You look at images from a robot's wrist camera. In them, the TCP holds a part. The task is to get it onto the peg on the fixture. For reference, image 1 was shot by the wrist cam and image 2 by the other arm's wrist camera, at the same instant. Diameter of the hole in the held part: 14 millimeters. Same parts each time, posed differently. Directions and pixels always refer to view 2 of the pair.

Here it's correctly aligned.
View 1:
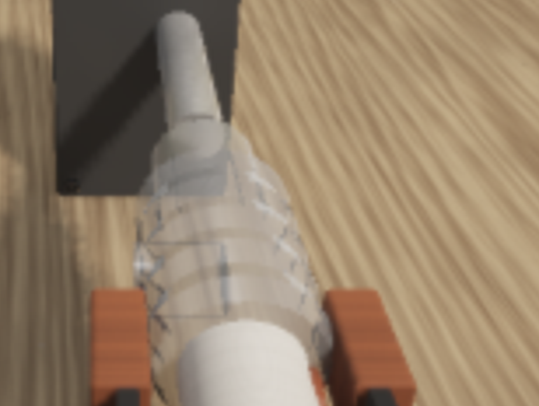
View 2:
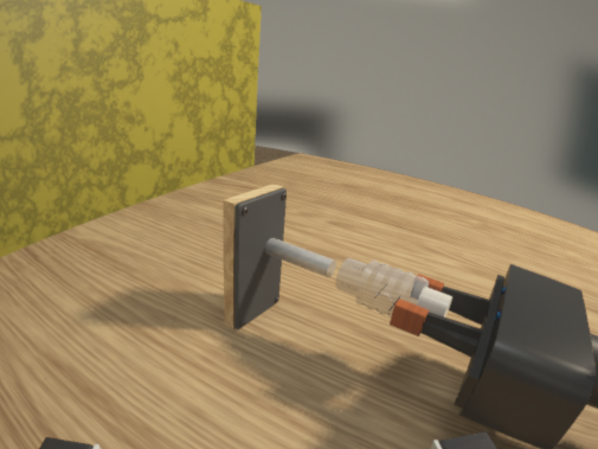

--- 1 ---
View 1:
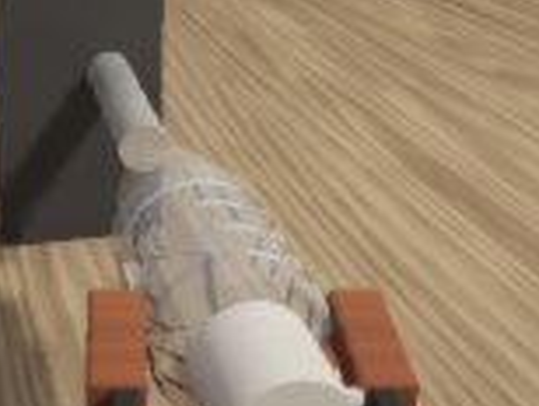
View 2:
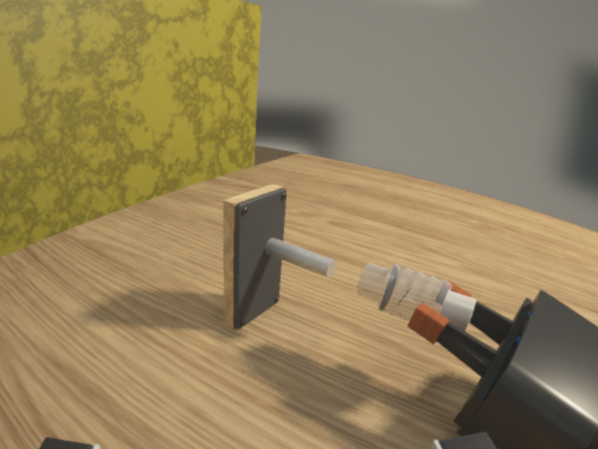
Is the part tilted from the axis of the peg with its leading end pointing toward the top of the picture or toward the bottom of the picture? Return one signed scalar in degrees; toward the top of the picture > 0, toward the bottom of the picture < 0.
-1.8
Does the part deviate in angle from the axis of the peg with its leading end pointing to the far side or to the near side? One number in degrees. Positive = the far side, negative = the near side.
+1.2
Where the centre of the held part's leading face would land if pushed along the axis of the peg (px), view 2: (331, 267)
